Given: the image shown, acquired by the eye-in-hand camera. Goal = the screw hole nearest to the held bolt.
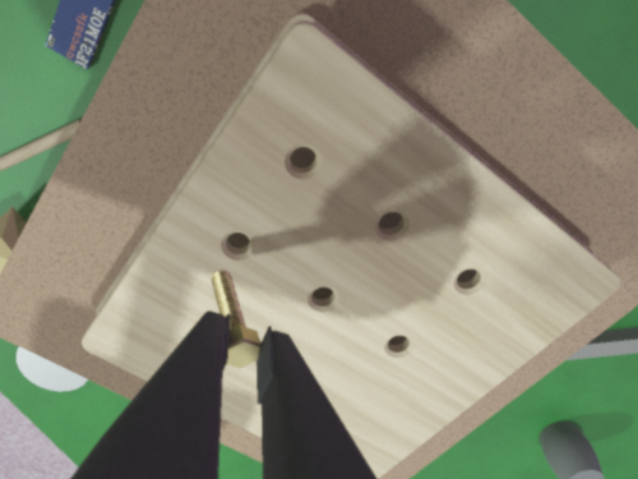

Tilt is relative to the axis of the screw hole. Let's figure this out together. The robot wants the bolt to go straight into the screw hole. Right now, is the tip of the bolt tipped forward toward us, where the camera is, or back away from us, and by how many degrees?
Forward toward us, 6 degrees.
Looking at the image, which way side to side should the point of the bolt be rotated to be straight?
Right
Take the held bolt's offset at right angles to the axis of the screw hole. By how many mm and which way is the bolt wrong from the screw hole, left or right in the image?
3 mm left
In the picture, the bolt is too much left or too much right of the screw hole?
Too much left
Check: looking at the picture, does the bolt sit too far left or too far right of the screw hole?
Too far left
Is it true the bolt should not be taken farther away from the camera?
Yes
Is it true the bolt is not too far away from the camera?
No
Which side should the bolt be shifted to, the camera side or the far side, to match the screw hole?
The camera side, 5 mm.
